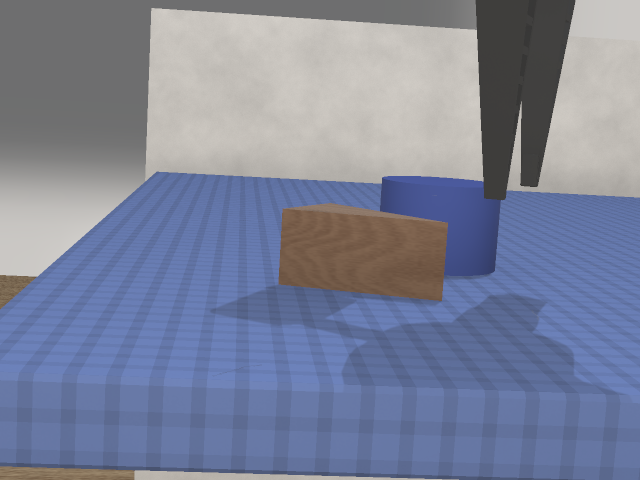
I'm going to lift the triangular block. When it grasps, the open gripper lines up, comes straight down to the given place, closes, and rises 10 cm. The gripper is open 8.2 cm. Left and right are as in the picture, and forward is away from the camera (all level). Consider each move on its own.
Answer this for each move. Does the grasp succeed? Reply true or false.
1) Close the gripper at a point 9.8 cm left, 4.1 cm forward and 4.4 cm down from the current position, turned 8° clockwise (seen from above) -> false
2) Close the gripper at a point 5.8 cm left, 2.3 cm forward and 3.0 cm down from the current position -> true
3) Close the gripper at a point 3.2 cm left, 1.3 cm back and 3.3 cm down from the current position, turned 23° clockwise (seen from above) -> false
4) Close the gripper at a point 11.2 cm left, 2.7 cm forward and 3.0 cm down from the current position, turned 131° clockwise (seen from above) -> false
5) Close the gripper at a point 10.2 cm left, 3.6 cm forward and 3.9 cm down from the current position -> false
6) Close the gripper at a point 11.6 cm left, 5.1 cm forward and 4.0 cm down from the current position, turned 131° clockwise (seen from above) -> false
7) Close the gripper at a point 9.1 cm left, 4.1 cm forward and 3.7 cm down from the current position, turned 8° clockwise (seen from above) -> true
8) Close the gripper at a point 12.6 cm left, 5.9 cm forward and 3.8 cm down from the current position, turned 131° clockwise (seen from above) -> false
